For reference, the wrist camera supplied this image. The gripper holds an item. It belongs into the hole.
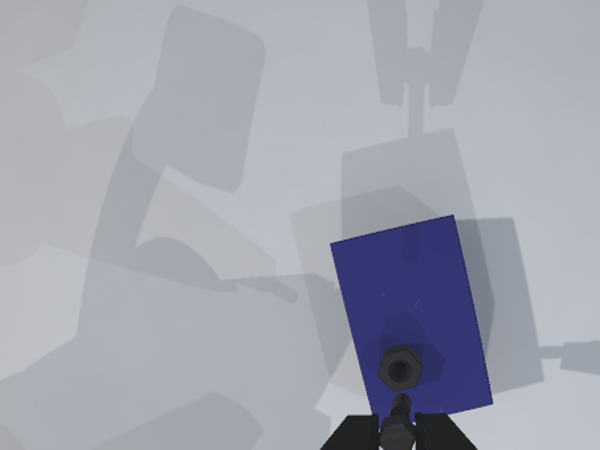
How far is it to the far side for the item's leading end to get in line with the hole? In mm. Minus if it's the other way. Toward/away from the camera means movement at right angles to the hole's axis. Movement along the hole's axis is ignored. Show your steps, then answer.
Leading end at x=402, y=401, hole at x=400, y=371
Gap along the axis ≈ 24.3 mm
Pushed straight in, it lands at x=403, y=380
Its miss has a component of 9.0 px to the far side
Scale that way ≈ 2.57 px/mm
Offset = 9.0 / 2.57 = 3.5 mm
Final answer: -3.5
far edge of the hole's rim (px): x=399, y=379
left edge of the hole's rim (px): x=391, y=370
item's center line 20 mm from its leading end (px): x=398, y=424
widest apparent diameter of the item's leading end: 18 px
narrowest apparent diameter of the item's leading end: 17 px
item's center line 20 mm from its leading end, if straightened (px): x=401, y=424
